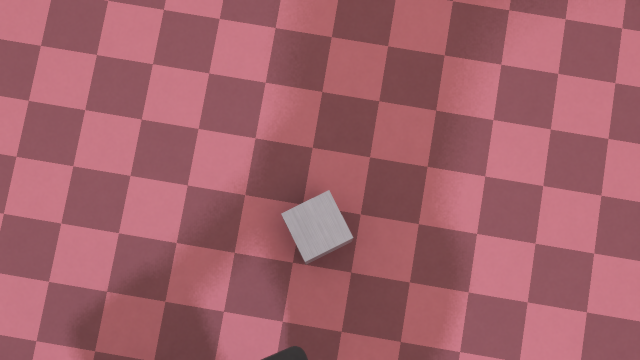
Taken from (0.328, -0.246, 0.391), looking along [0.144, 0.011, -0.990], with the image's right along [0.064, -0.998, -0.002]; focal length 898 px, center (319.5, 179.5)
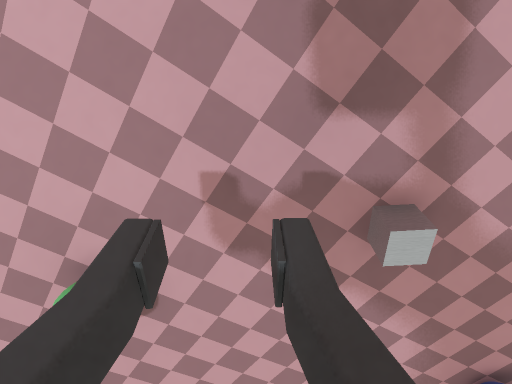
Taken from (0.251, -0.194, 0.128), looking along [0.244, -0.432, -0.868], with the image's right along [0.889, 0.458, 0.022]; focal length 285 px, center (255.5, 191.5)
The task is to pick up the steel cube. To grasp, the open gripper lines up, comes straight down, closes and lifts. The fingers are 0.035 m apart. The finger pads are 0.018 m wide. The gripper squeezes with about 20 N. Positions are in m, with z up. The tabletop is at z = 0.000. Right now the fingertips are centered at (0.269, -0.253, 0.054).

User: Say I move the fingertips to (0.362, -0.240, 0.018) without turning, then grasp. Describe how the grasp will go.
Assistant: It's held firmly, and lifts cleanly.
